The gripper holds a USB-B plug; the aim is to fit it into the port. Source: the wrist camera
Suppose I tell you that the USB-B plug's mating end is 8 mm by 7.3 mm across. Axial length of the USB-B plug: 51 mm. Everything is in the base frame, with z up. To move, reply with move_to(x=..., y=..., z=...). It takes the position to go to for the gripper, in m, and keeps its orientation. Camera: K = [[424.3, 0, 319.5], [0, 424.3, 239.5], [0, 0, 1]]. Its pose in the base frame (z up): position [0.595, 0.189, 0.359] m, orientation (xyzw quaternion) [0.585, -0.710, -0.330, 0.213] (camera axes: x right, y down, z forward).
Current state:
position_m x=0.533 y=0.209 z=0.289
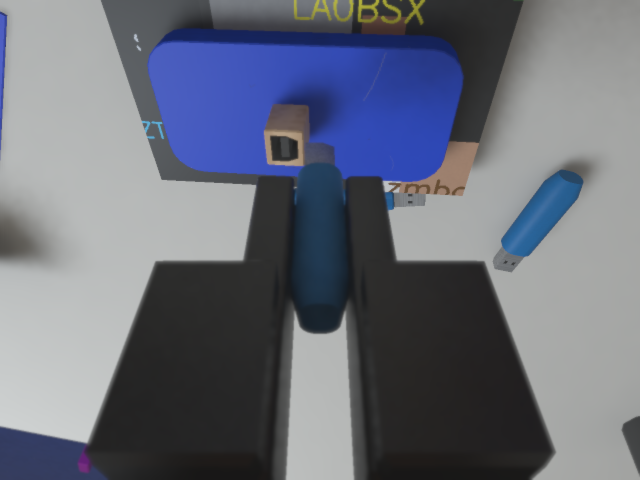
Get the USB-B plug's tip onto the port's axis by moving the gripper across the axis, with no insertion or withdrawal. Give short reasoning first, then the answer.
Now at x=0.533 y=0.209 z=0.289
Move by x=-0.001 y=0.011 z=0.000
x: 0.533 - 0.001 = 0.532
y: 0.209 + 0.011 = 0.220
z: 0.289 + 0.000 = 0.289
So: move_to(x=0.532, y=0.220, z=0.289)
